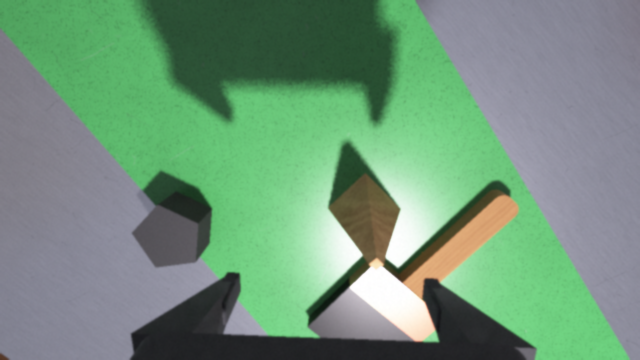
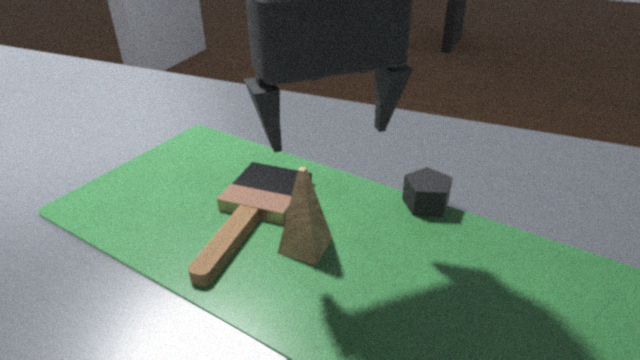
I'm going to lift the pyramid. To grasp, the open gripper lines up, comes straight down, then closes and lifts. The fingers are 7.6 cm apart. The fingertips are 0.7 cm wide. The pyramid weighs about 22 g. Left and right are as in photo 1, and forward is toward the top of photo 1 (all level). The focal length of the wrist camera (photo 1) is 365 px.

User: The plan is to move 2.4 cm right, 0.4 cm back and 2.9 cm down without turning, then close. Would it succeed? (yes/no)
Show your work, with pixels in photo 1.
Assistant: Open fingertips: (302, 257) and (456, 261)
Their height above the table: 7.0 cm
Way in: clear.
The fingers overlap it by 0.7 cm from their tips.
Width at the pads: 1.0 cm
Once gripped, the pads press on it about 15° from head-on.
Weight: about 22 g
Center of mass: (366, 220), 0.1 cm horizontally from the middle of where it's gripped
The pads can hold that.
Answer: yes

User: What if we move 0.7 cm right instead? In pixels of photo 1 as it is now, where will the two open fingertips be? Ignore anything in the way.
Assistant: (258, 282) and (440, 288)

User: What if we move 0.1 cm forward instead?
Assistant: (240, 280) and (422, 286)

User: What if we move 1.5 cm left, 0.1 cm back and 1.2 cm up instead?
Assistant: (197, 299) and (391, 305)

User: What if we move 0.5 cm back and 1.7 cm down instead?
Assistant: (250, 272) and (413, 277)

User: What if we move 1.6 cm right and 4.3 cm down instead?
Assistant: (290, 238) and (434, 242)

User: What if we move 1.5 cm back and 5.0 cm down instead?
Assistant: (264, 257) and (400, 261)

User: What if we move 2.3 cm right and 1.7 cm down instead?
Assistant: (299, 262) and (465, 267)
